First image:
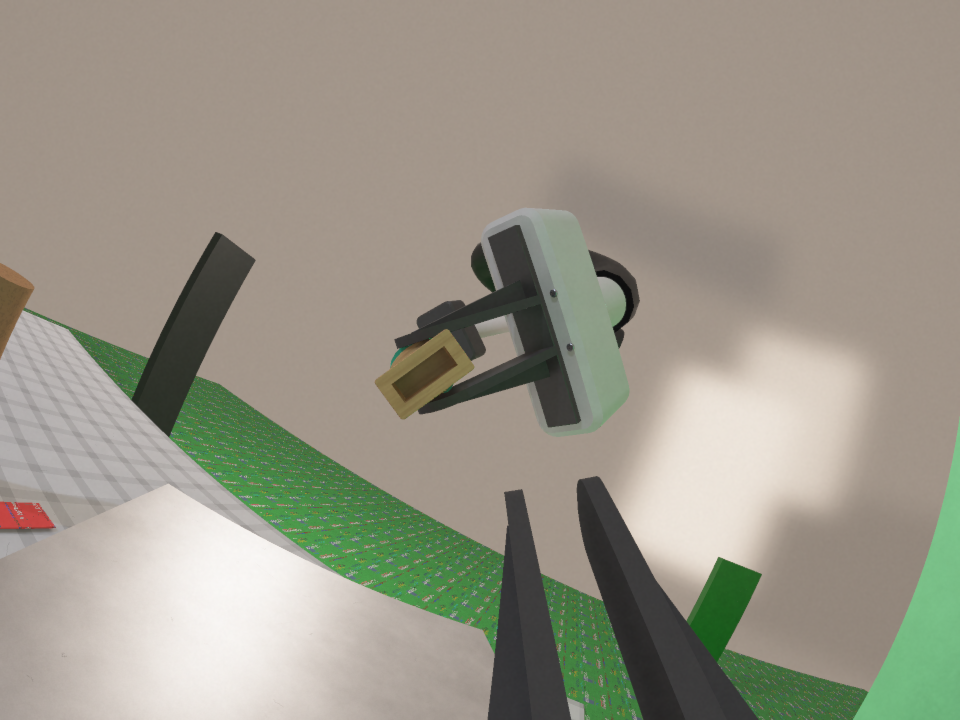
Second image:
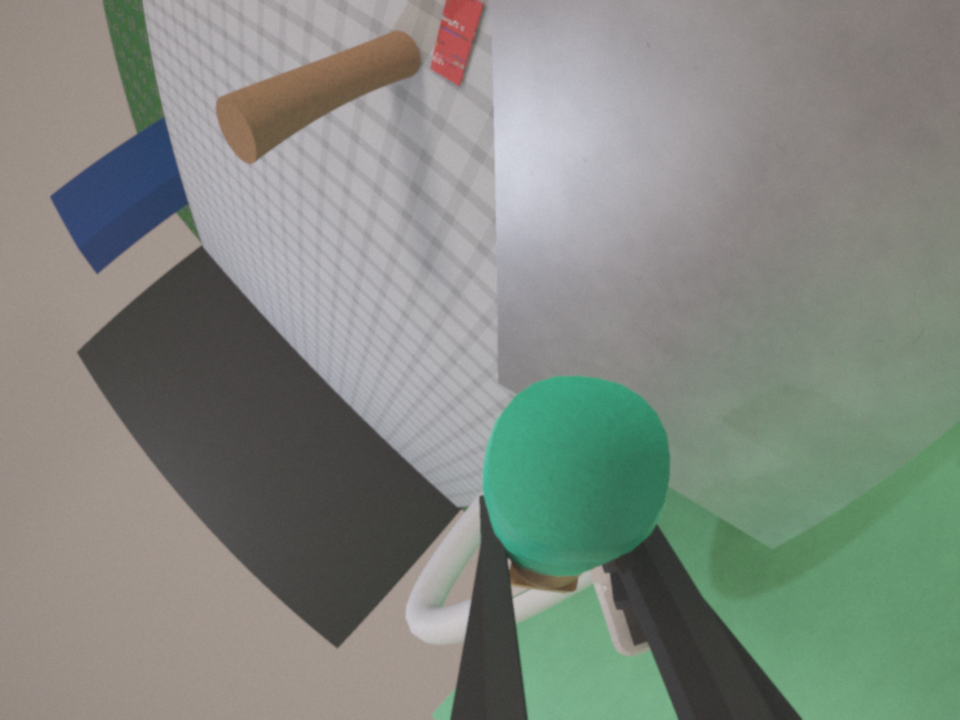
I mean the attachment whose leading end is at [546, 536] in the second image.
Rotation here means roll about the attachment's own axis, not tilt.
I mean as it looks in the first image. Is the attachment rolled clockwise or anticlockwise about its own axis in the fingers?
anticlockwise
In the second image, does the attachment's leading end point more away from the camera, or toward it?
away
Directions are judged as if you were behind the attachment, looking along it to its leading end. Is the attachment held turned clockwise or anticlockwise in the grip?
clockwise
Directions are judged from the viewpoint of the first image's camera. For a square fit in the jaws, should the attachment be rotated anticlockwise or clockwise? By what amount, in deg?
18° clockwise
